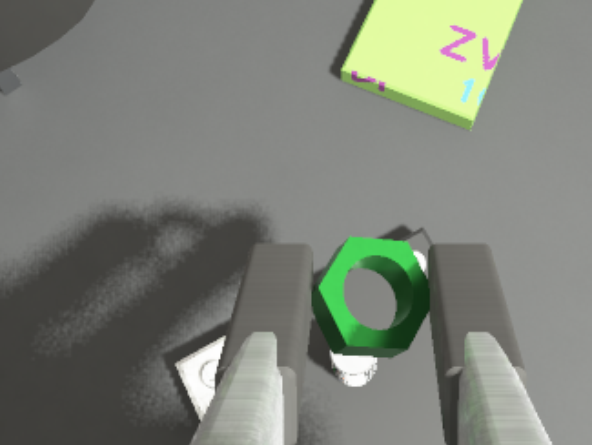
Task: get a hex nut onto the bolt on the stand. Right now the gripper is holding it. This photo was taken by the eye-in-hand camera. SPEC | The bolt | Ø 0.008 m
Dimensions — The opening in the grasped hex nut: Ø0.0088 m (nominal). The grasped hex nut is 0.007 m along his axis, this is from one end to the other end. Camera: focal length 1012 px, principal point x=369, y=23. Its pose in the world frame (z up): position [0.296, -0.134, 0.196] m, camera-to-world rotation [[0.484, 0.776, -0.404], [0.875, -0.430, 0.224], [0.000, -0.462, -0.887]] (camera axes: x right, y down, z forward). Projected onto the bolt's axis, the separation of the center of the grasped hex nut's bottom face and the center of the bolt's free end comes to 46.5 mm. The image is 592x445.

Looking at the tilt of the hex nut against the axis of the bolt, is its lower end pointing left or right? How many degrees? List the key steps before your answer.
Lower end at x=362, y=303
10 mm back along its center line: x=386, y=286
If it were straight, that would be at x=362, y=284
The difference has a component of 24.2 px right
At about 8.57 px/mm, that's 24.2 / 8.57 = 2.8 mm
Its upper end leans asin(2.8 / 10) = 16° that way, so its lower end points left
So: Left, 16 deg
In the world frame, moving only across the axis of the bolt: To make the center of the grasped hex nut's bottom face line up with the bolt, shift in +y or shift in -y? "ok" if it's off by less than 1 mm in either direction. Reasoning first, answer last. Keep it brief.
Move right ≈ -1.9 mm, along [0.48, 0.87, 0.00]
Move down in the image ≈ -2.1 mm, along [0.87, -0.48, 0.00]
y: -1.9 × 0.87 + -2.1 × -0.48 = -0.6 mm
So: ok
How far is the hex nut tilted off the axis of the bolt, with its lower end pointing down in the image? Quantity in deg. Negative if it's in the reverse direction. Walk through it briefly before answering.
Lower end at x=362, y=303
10 mm back along its center line: x=386, y=286
If it were straight, that would be at x=362, y=284
The difference has a component of 0.4 px down in the image
At about 8.64 px/mm, that's 0.4 / 8.64 = 0.0 mm
Its upper end leans asin(0.0 / 10) = 0° that way
So: 0
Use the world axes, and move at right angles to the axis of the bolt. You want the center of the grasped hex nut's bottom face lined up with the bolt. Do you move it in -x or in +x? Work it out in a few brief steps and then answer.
Move right ≈ -1.9 mm, along [0.48, 0.87, 0.00]
Move down in the image ≈ -2.1 mm, along [0.87, -0.48, 0.00]
x: -1.9 × 0.48 + -2.1 × 0.87 = -2.7 mm
So: -x
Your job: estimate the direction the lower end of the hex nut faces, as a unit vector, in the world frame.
[-0.14, -0.24, -0.96]
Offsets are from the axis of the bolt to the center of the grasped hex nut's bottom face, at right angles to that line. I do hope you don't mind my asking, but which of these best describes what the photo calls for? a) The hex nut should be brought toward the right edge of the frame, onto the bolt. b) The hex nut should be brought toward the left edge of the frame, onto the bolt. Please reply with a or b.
b
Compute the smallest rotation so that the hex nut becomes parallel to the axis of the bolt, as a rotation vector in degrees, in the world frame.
[14, -8, 0]
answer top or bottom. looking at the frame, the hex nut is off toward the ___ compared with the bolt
bottom
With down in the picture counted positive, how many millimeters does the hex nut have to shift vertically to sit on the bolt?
-2.1 mm
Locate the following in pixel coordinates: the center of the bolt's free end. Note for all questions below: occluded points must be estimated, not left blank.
x=353, y=351
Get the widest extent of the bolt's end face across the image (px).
48 px
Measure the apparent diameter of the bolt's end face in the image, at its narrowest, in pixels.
46 px
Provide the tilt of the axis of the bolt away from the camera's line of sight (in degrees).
10 deg
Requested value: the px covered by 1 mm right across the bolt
6.0
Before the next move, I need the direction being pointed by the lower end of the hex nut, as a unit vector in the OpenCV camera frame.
[-0.28, 0.44, 0.85]
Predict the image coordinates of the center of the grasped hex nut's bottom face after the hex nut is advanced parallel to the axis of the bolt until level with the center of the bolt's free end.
x=364, y=364
